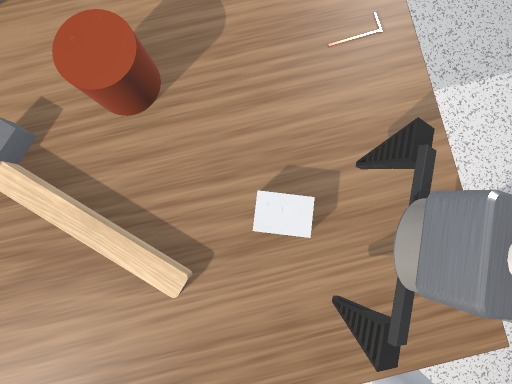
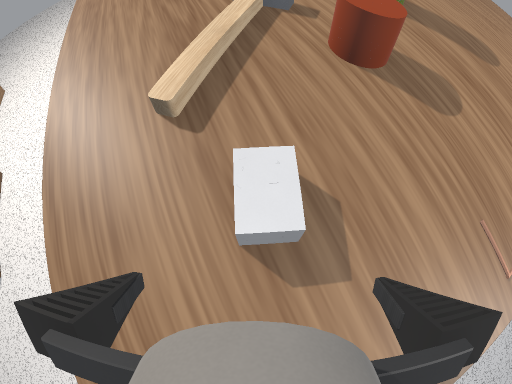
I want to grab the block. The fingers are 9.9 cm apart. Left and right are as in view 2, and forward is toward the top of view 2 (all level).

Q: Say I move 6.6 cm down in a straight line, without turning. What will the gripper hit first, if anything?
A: The table
